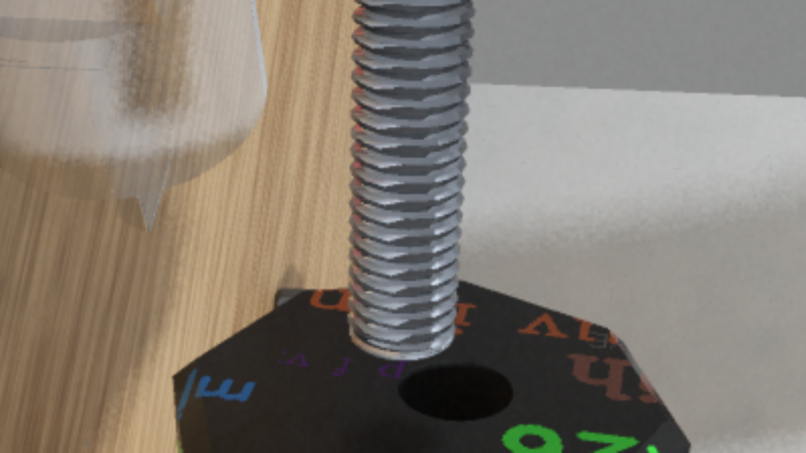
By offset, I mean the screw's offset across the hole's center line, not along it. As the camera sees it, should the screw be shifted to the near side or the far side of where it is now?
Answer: the far side
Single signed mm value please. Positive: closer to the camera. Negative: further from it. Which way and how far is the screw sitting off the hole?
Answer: 0.7
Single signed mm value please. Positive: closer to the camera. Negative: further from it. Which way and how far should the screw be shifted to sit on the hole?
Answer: -0.7
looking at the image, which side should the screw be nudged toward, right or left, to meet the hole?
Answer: right
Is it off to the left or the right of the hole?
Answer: left
